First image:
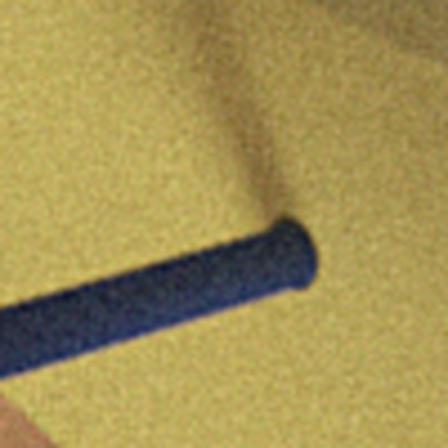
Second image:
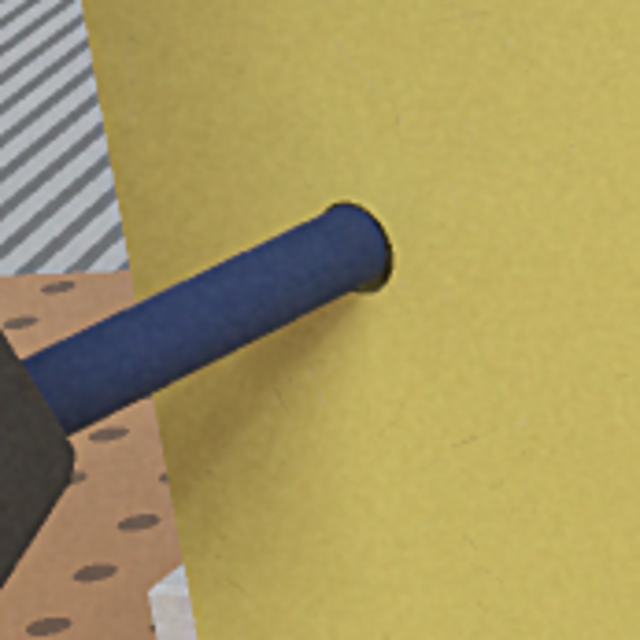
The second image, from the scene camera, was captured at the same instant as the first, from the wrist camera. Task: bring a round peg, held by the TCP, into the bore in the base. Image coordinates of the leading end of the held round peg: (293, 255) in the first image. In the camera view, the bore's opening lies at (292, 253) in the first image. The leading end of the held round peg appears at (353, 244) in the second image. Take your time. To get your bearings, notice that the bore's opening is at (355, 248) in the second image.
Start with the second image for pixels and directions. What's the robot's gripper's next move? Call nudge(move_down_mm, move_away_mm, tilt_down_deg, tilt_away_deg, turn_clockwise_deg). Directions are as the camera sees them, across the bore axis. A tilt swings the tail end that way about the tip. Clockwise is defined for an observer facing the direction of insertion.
nudge(0.3, 0.2, 0, 0, 0)
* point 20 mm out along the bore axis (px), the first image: (96, 311)
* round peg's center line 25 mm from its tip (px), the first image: (43, 330)
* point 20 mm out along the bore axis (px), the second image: (155, 348)
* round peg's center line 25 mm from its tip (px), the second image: (99, 371)
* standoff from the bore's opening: 0.0 cm
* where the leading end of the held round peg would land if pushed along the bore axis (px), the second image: (354, 243)
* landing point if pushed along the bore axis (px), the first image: (294, 255)

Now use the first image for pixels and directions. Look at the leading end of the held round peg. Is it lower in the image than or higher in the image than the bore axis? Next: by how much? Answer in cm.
0.0 cm
